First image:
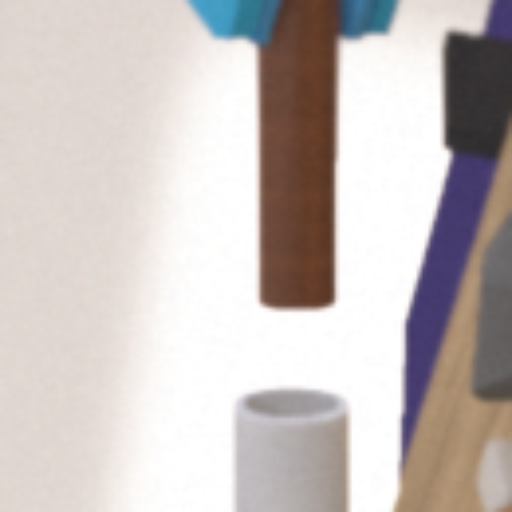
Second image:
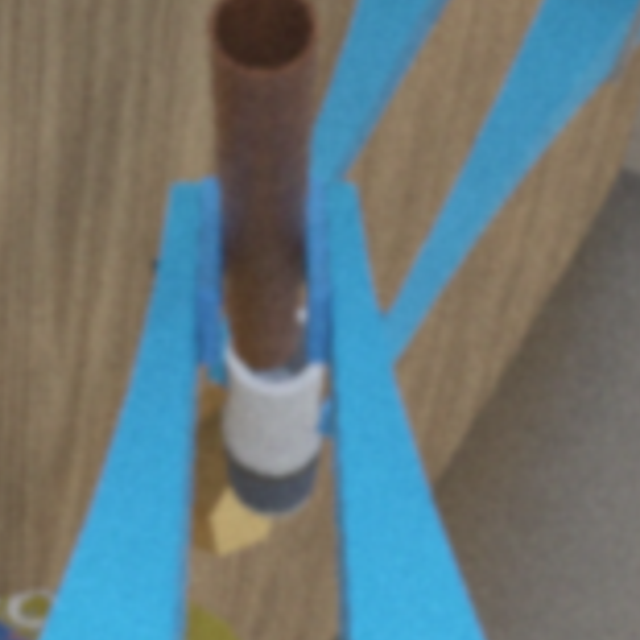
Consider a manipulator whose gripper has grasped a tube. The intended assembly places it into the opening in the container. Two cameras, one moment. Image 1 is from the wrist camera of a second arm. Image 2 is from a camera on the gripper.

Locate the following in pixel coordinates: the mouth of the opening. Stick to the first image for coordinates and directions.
x=291, y=402
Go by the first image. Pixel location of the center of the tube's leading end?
x=297, y=303
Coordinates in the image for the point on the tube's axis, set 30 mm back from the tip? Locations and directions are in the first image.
x=297, y=29
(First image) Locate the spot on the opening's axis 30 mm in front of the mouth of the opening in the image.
x=291, y=131
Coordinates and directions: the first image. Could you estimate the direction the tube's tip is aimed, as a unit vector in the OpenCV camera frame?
[0.00, 0.97, 0.25]
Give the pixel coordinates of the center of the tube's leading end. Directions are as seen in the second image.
x=263, y=339
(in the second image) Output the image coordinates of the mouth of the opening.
x=276, y=347
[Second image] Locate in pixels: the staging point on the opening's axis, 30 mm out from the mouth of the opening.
x=278, y=276
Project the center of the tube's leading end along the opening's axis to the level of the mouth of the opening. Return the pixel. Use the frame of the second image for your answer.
x=263, y=361
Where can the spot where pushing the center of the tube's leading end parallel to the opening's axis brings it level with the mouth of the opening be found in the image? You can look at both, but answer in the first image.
x=297, y=395
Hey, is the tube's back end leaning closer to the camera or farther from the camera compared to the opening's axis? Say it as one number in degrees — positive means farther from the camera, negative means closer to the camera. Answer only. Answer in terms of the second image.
0
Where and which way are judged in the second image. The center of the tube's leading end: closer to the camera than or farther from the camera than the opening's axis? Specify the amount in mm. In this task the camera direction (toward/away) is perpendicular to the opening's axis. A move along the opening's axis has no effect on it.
closer, 2.1 mm
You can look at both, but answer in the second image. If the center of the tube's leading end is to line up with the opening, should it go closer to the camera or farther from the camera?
farther
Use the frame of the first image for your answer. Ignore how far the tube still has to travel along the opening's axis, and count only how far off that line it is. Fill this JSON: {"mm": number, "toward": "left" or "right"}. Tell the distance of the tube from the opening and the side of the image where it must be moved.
{"mm": 0.7, "toward": "left"}
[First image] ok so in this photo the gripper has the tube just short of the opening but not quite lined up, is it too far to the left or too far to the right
too far to the right
